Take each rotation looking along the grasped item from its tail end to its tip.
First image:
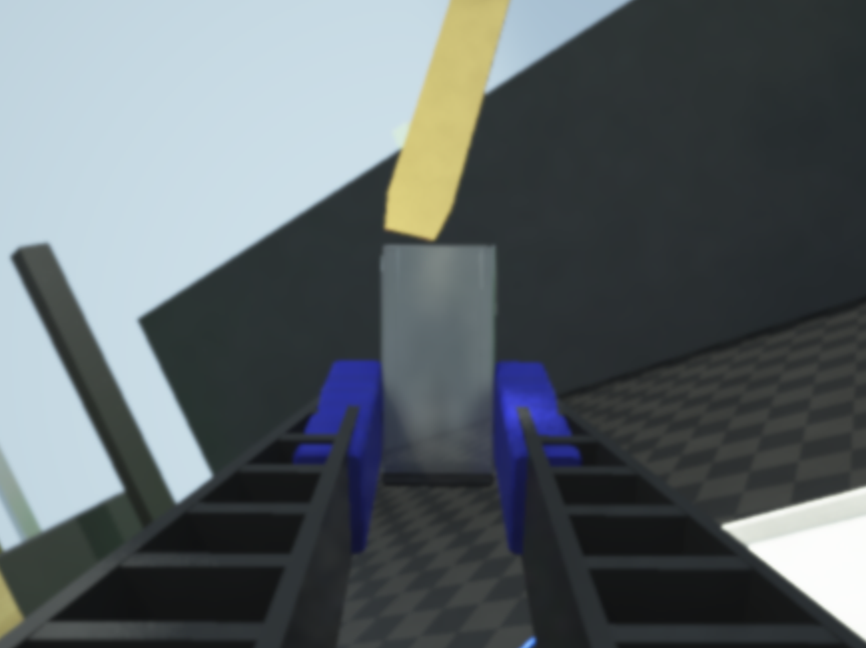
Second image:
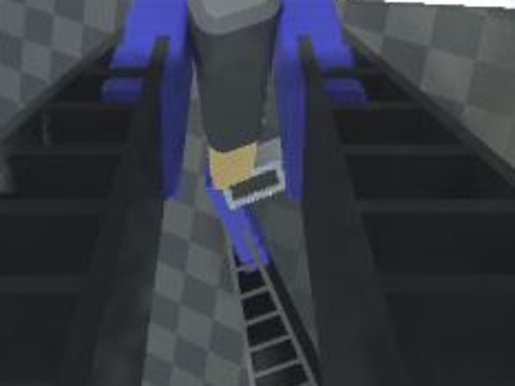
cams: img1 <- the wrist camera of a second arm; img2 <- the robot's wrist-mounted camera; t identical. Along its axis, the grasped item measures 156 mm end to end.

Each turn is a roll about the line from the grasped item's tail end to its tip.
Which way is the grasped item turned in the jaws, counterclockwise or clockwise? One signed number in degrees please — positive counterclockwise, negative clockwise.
19
